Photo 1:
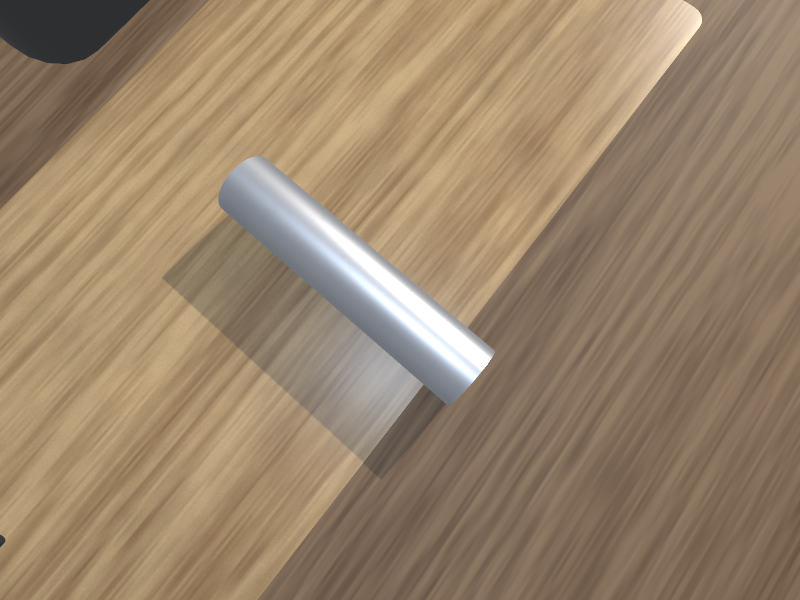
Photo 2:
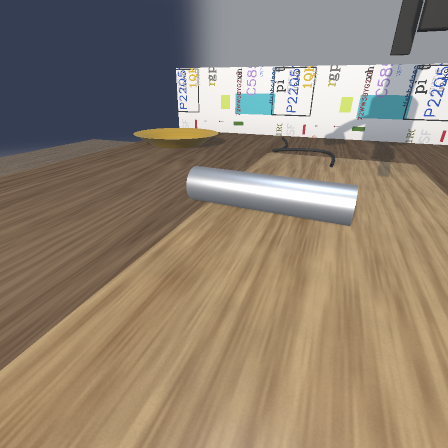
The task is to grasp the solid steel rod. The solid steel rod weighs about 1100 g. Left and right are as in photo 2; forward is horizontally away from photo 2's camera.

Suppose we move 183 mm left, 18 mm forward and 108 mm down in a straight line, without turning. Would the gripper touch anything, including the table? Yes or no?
Yes
